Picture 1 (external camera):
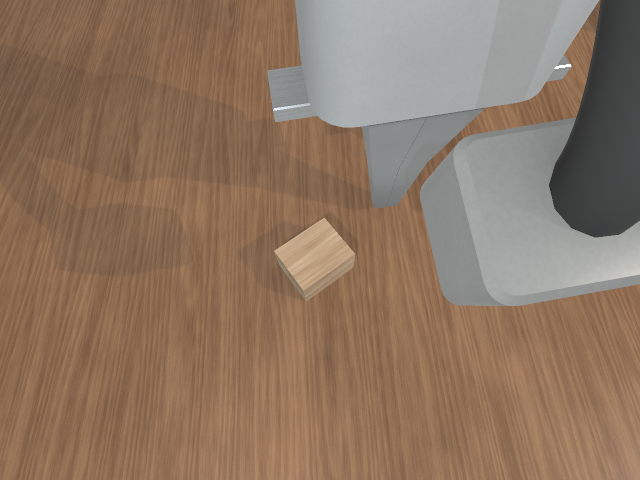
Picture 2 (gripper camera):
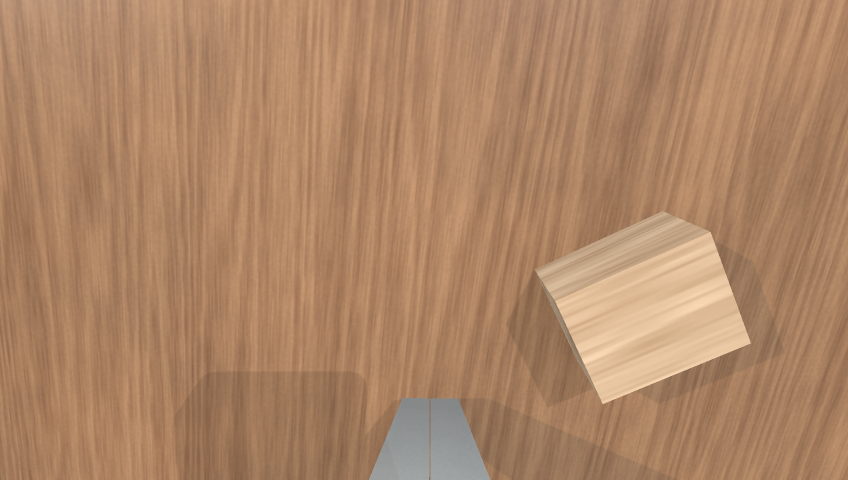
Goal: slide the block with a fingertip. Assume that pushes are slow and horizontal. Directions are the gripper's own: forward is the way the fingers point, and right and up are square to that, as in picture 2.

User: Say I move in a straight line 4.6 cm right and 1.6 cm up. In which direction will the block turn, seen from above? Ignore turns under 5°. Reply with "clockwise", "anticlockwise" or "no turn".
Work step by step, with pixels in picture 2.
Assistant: The push goes from [430, 410] to [638, 348].
In picture 2, it goes mostly right.
The center of mass is at [633, 303]. Projected to the push's height, it's at [627, 297].
The push's line passes below the center of mass.
Pushing right, below the center of mass, turns it counterclockwise.
Answer: anticlockwise
